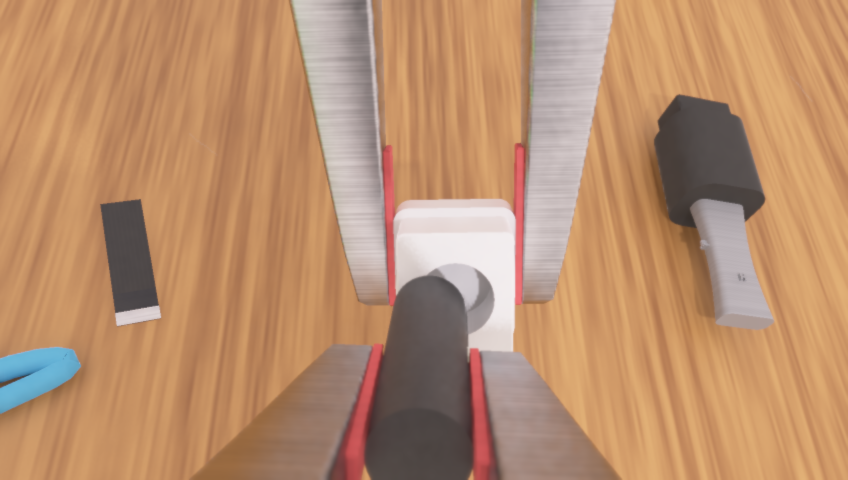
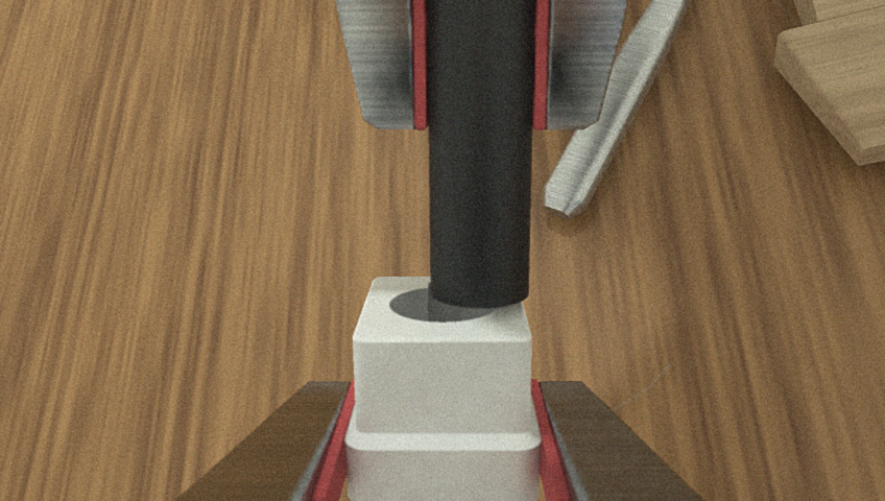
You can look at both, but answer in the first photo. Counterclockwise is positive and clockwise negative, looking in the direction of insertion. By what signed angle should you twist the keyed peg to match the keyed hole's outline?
+3°
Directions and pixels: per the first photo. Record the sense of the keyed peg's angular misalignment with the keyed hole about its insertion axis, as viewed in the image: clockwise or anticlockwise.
clockwise
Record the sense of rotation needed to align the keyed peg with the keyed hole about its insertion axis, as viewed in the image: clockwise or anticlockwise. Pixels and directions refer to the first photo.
anticlockwise
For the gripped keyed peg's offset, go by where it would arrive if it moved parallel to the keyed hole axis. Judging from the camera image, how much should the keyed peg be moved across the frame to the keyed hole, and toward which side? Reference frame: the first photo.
5.0 mm toward the right
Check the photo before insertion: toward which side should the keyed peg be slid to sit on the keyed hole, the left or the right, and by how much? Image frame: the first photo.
The right, 5.0 mm
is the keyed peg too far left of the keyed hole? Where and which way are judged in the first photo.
yes
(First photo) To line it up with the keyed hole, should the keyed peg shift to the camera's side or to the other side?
the camera's side
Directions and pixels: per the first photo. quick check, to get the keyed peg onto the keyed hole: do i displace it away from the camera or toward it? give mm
toward the camera, 1.5 mm
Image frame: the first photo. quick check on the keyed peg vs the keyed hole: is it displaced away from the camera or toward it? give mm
away from the camera, 1.5 mm
